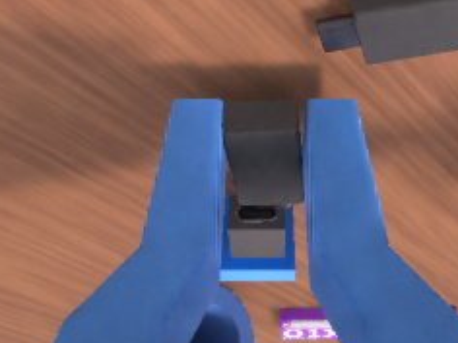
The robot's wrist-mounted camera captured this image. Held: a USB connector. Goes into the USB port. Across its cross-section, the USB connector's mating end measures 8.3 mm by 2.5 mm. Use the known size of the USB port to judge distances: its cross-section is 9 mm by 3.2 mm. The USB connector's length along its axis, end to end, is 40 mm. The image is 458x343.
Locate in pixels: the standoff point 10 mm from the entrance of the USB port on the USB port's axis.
(256, 192)

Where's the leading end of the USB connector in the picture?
(273, 203)

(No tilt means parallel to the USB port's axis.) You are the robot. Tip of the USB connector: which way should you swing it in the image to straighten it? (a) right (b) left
b

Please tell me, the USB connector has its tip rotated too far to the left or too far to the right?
Too far to the right.

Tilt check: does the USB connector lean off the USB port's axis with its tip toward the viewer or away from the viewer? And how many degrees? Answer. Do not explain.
Away, 3 deg

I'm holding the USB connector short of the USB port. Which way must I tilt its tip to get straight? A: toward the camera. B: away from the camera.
A

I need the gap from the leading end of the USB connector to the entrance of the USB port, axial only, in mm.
2.6 mm

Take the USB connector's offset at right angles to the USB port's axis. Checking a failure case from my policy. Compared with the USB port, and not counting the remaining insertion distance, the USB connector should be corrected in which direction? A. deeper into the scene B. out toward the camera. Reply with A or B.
B

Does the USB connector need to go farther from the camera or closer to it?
Closer to the camera, by 0.9 mm.

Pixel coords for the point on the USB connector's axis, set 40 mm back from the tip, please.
(259, 116)

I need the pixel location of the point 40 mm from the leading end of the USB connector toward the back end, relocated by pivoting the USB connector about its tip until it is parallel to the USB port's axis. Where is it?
(275, 105)

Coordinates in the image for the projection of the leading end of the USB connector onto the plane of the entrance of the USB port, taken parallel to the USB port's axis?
(273, 208)

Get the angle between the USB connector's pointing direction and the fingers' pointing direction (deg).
88 deg

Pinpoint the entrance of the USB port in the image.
(256, 212)
